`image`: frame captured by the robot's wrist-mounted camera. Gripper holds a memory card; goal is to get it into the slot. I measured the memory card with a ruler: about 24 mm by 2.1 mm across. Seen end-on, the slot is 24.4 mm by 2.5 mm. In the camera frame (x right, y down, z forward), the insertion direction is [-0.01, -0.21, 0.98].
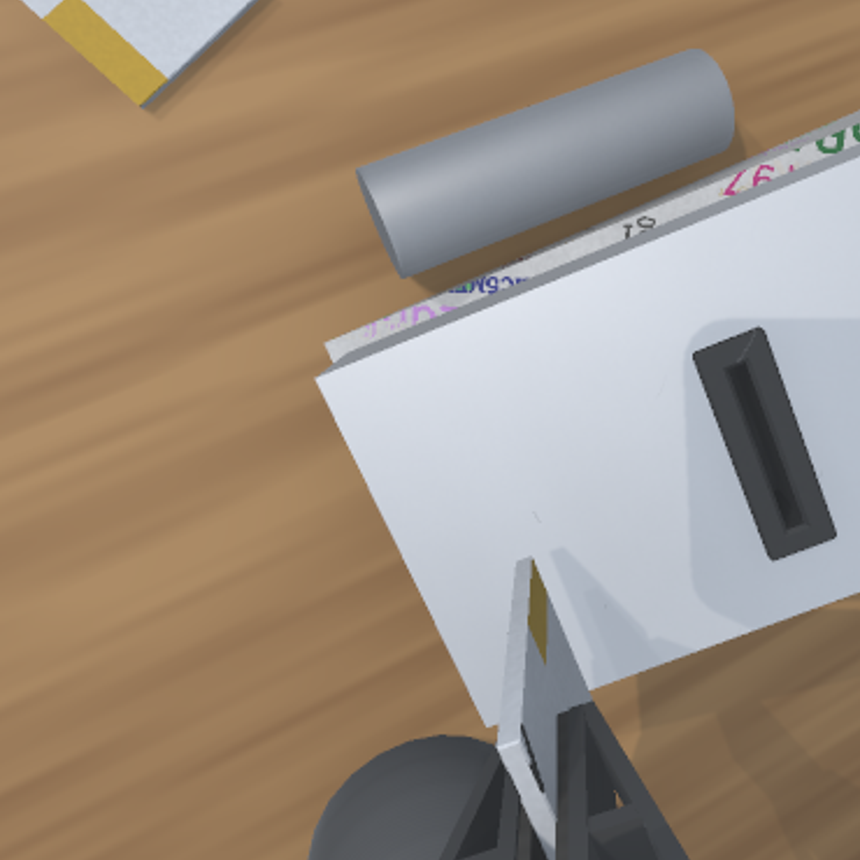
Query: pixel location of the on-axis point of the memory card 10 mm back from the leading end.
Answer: [559, 691]
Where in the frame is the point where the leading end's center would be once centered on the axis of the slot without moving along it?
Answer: [790, 477]
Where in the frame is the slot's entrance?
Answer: [768, 449]
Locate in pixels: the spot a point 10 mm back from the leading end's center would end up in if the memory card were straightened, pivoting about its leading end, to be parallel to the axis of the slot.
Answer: [559, 691]
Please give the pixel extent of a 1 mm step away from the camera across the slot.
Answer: 7.1
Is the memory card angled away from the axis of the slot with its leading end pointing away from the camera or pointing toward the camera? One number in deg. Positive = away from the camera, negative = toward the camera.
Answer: 0
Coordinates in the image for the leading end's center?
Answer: [558, 639]
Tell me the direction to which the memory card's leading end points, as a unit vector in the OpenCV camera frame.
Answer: [-0.01, -0.21, 0.98]
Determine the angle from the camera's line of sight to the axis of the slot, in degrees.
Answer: 25°
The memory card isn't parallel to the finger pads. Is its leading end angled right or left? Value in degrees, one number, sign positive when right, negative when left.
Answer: 0
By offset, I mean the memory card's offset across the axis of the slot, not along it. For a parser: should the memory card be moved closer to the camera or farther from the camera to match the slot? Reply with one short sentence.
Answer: It should be moved closer to the camera.
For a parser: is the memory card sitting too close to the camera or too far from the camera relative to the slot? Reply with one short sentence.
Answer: It is too far from the camera.
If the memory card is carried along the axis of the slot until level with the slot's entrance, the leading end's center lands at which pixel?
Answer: [558, 597]
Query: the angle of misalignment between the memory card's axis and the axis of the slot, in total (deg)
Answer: 0°
